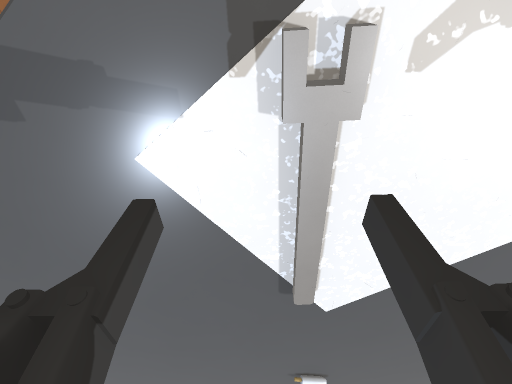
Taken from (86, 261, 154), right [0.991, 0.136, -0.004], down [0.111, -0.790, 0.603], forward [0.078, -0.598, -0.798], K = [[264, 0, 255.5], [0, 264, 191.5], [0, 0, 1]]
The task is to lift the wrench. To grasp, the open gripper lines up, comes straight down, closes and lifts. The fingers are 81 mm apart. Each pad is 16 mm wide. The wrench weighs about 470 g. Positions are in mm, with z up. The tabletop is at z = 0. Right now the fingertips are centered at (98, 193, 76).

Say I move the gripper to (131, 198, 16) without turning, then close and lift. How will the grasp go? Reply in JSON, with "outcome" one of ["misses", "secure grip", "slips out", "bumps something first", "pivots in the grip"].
{"outcome": "misses"}

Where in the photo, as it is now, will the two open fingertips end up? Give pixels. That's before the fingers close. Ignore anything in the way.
(248, 143) and (390, 139)
